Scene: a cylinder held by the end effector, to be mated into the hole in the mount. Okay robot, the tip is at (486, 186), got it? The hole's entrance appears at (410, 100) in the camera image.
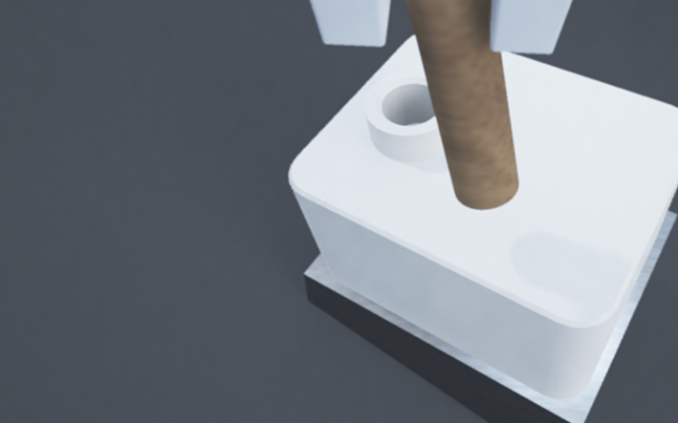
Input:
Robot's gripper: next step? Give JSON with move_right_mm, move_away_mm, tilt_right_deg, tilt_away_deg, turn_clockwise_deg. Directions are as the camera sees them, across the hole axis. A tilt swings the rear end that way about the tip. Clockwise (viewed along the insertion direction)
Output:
{"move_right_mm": -14.0, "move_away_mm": 32.7, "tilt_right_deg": 6, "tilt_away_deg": -9, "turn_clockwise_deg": 0}
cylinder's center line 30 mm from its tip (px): (460, 49)
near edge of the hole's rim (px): (411, 122)
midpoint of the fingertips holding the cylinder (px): (439, 9)
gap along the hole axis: 7 mm
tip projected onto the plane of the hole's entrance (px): (486, 208)
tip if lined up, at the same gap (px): (406, 77)
